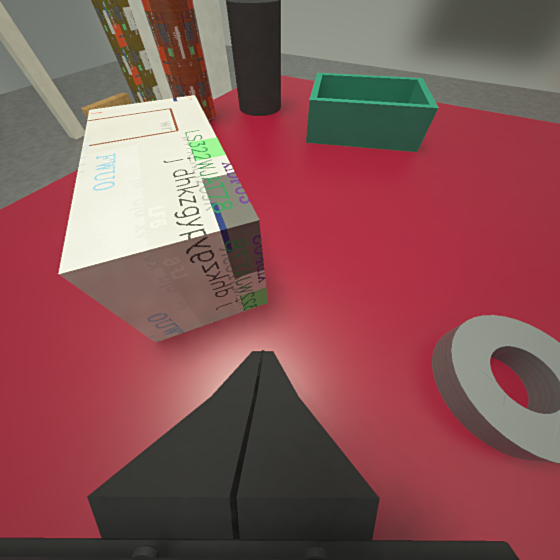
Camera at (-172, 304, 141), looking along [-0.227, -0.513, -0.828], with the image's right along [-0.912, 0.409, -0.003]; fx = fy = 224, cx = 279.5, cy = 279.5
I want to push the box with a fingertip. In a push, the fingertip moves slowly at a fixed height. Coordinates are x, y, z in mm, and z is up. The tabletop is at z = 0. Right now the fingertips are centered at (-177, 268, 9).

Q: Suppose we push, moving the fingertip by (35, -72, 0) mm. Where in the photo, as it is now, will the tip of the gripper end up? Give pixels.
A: (178, 284)

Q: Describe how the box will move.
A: It slides, and turns clockwise by about 15° (seen from above).

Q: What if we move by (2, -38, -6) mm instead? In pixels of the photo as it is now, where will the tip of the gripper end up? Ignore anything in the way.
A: (239, 309)

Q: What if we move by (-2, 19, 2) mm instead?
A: (279, 389)
